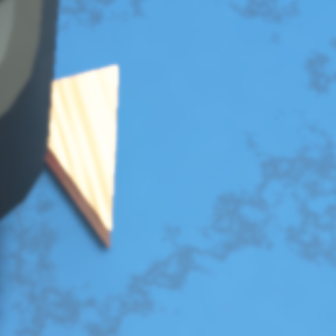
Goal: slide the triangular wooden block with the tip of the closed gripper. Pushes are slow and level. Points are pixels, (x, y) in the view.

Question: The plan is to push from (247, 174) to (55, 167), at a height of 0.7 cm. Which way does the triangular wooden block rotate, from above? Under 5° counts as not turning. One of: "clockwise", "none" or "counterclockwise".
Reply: clockwise
